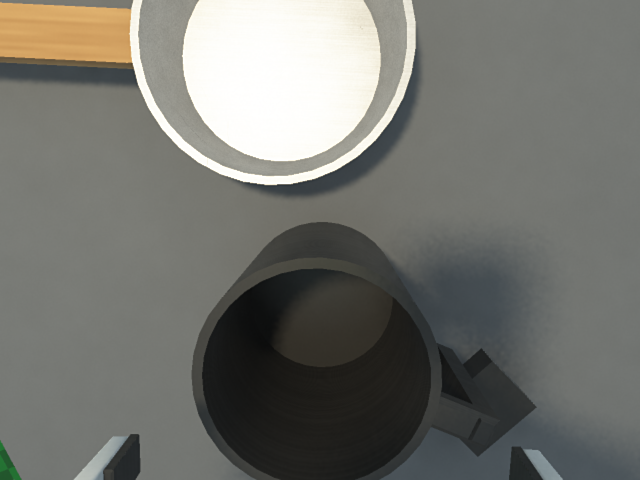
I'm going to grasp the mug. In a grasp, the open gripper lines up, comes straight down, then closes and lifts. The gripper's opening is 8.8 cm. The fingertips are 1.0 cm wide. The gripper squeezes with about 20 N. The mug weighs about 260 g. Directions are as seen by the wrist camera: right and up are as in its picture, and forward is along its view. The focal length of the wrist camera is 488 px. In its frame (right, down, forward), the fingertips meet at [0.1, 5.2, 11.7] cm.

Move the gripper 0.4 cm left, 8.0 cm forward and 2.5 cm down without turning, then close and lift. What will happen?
It slips out as the fingers close.

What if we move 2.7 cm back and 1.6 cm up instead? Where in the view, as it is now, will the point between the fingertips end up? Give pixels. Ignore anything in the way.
[324, 436]

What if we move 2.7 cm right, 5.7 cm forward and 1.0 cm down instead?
[399, 414]

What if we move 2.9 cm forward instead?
[323, 416]
